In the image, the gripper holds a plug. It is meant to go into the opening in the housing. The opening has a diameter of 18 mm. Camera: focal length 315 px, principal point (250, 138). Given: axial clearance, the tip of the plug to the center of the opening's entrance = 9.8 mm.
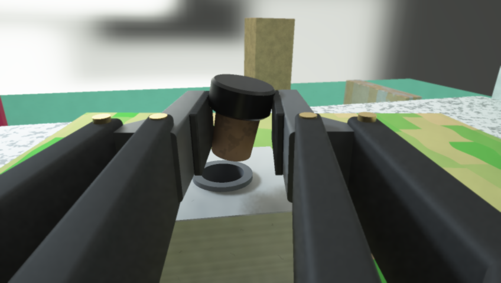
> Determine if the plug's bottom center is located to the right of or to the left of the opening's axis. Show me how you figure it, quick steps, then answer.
Bottom at (231, 151), opening at (222, 172)
Gap along the axis ≈ 9.8 mm
Pushed straight in, it lands at (231, 173)
Its miss has a component of 8.6 px to the right
Scale that way ≈ 2.4 px/mm
Offset = 8.6 / 2.4 = 3.6 mm
Final answer: right
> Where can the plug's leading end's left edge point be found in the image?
(211, 149)
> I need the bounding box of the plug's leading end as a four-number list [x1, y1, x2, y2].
[211, 143, 250, 161]
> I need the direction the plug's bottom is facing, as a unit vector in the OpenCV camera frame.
[-0.19, 0.90, 0.39]
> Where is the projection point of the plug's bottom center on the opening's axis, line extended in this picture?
(222, 150)
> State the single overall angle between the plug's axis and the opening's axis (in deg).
10
